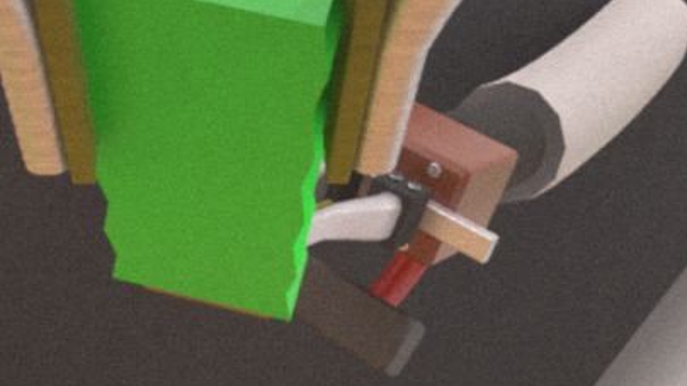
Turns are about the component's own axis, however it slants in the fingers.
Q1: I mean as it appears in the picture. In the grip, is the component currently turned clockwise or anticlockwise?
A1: clockwise

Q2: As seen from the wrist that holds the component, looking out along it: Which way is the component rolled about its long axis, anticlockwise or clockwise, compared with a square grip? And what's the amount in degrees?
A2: clockwise, 16°

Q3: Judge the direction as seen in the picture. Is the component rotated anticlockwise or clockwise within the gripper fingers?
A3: clockwise

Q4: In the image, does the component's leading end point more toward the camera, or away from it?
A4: away

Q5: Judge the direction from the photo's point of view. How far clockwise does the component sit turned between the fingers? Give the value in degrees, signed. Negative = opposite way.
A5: 16
